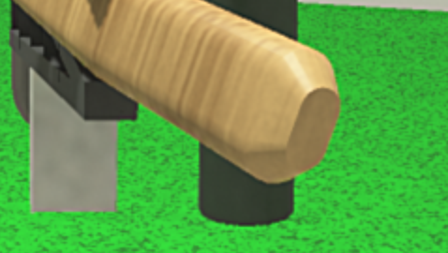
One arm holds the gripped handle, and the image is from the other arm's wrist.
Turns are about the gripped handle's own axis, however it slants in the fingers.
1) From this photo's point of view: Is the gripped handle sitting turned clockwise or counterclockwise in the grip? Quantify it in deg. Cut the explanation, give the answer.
Clockwise, 19°
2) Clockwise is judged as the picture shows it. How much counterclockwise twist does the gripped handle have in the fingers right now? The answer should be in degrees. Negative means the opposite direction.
-19
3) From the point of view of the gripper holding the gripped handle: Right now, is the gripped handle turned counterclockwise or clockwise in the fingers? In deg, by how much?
Counterclockwise, 19°
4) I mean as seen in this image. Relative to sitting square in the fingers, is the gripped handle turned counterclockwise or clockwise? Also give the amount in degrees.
Clockwise, 19°
